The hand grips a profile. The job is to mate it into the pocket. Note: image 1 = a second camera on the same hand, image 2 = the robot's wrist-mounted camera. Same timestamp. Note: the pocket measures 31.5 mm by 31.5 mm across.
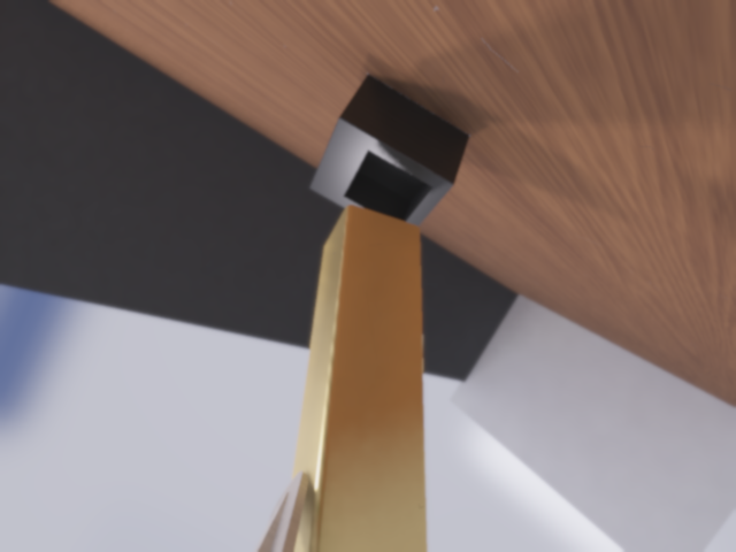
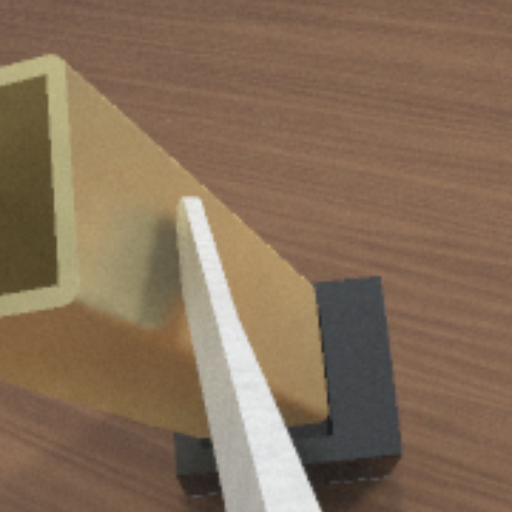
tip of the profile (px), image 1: (370,238)
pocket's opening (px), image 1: (385,192)
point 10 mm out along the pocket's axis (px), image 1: (378,206)
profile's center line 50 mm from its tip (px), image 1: (362,355)
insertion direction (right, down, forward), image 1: [0.33, -0.75, 0.57]
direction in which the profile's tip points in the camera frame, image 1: [0.07, -0.82, 0.56]
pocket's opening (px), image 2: (261,377)
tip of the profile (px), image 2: (253,361)
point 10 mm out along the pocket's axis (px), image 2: (261,367)
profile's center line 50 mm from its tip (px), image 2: (173,317)
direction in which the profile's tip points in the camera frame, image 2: [0.43, 0.28, 0.86]
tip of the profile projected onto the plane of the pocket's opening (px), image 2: (255,392)
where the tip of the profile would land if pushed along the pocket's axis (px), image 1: (392,189)
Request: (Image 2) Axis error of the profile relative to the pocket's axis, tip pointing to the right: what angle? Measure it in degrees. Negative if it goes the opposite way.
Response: 15
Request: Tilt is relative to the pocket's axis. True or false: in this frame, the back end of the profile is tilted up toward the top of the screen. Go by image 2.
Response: False
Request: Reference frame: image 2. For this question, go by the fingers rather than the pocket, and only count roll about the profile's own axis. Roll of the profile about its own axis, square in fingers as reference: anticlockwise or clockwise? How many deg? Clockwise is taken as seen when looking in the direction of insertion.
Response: anticlockwise, 1°
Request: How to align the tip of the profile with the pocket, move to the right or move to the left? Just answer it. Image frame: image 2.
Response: right
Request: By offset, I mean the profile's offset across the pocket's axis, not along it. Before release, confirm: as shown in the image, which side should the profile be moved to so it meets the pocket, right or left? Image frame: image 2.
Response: Right
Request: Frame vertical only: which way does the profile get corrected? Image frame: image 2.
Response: Toward the top
